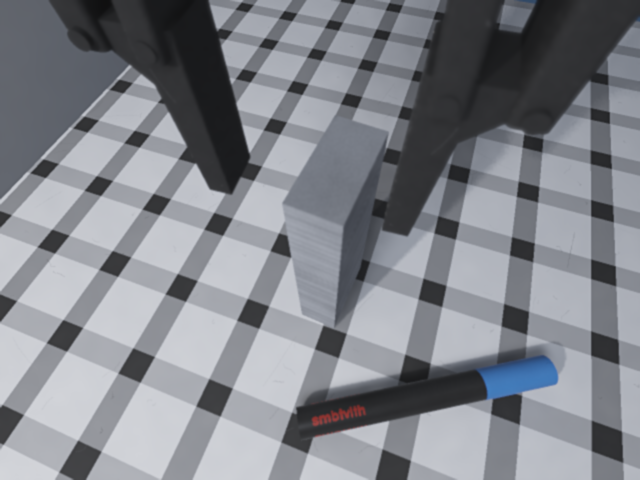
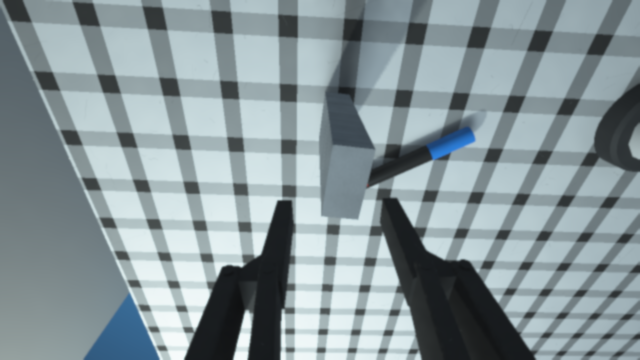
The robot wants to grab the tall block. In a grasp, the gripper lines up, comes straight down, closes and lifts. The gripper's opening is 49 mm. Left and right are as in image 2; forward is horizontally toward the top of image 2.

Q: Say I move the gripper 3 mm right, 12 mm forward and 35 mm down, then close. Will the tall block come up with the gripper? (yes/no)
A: yes

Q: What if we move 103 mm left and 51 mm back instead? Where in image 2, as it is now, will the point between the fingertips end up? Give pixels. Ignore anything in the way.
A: (175, 276)

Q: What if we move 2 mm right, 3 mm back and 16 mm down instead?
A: (338, 200)
